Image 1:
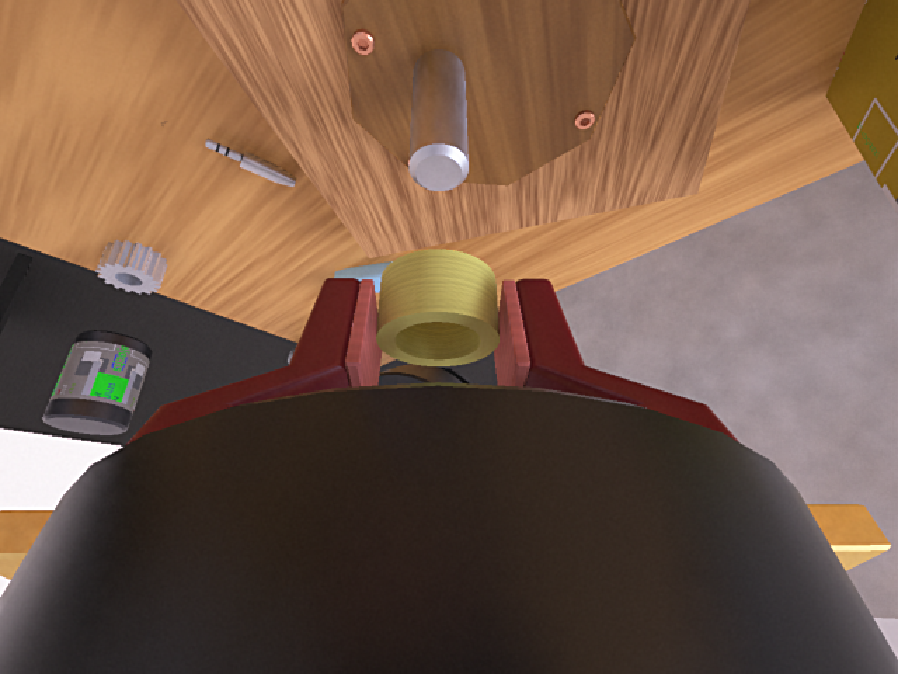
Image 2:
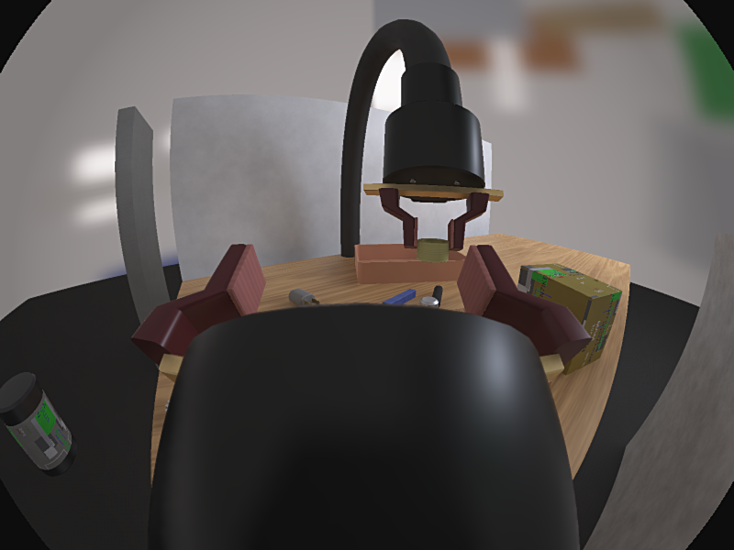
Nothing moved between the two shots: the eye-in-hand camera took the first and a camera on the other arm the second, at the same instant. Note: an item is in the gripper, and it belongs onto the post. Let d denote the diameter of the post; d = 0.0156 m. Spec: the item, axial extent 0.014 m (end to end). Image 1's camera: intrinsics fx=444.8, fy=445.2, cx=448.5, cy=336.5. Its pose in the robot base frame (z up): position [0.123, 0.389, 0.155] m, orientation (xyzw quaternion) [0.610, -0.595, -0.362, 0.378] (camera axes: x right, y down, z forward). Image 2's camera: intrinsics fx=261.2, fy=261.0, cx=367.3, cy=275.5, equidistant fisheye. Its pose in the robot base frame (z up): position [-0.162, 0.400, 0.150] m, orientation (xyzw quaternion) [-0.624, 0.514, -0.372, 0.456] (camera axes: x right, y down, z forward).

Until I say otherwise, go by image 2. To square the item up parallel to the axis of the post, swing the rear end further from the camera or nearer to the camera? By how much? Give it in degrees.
0 degrees

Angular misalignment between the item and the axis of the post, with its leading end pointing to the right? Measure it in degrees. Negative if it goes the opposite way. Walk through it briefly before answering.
Leading end at (432, 258)
10 mm back along its center line: (433, 246)
If it were straight, that would be at (433, 246)
The difference has a component of 0.1 px to the left
At about 1.27 px/mm, that's 0.1 / 1.27 = 0.1 mm
Its rear end leans asin(0.1 / 10) = 1° that way, so its leading end points to the right
=> 1

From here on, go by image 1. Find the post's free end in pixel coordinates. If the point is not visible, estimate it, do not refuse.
(438, 173)

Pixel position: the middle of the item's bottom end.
(438, 284)

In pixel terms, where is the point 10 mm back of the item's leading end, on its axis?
(438, 323)

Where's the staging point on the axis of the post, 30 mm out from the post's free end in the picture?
(438, 269)

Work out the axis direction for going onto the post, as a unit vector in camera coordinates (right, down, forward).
[-0.01, -0.89, 0.45]

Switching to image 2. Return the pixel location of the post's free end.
(429, 299)

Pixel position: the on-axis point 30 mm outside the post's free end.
(432, 264)

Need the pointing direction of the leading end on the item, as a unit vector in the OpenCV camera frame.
[0.01, 0.95, 0.31]

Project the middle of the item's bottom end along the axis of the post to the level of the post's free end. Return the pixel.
(429, 298)

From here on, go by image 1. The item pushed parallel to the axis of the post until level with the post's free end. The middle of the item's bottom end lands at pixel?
(439, 171)
